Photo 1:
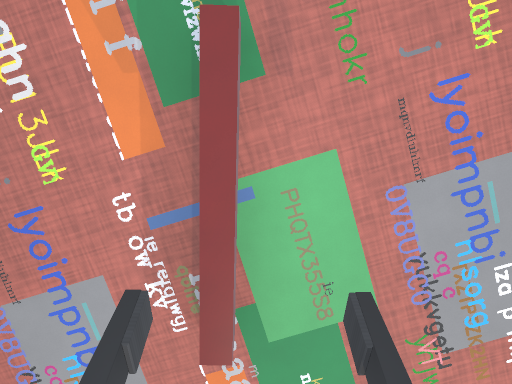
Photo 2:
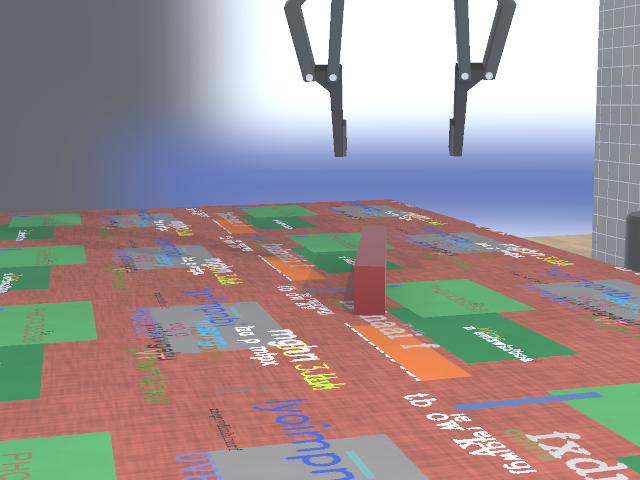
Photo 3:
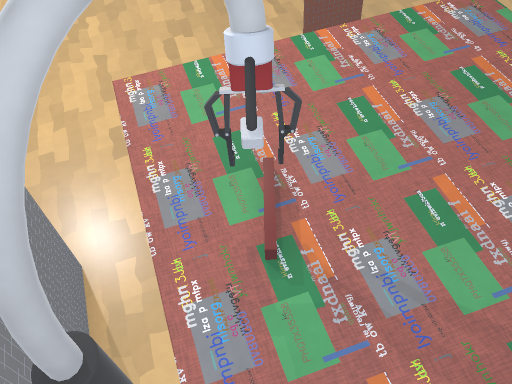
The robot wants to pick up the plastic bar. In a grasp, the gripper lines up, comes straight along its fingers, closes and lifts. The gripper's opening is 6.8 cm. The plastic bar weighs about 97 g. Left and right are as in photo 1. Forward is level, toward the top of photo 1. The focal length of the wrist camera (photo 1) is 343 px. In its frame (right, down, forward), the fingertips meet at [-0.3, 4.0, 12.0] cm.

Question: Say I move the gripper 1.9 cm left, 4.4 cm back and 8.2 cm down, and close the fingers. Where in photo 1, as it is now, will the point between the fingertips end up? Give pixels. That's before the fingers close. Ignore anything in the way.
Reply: [219, 306]

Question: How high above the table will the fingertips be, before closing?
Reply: 1.3 cm

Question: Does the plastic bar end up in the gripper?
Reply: Yes.
